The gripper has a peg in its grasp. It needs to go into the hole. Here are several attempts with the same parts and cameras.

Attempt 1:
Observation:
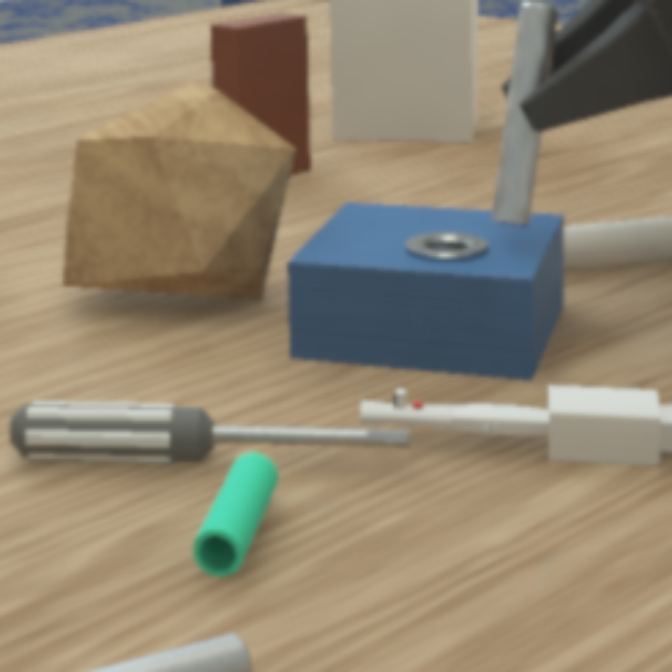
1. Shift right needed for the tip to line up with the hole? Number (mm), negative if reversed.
-17.8

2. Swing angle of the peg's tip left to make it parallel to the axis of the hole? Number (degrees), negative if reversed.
-8

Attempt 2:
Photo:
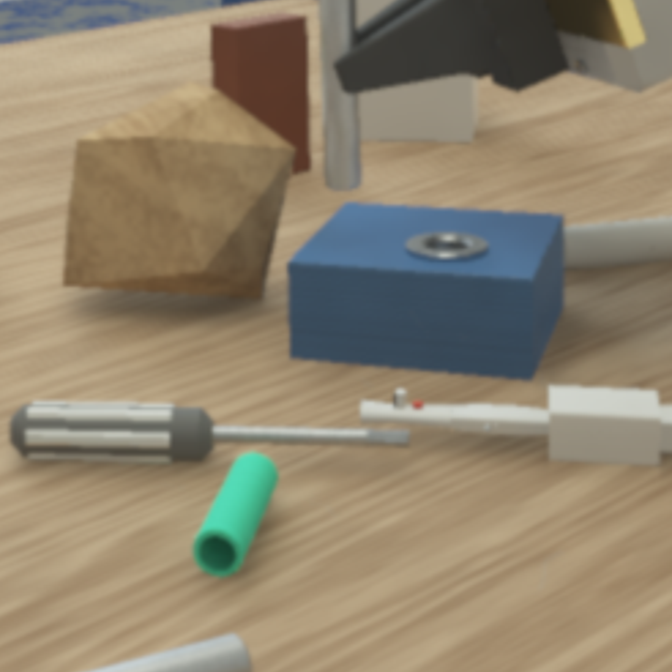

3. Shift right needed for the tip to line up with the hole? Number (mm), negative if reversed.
29.0

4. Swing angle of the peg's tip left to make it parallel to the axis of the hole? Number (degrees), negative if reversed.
1
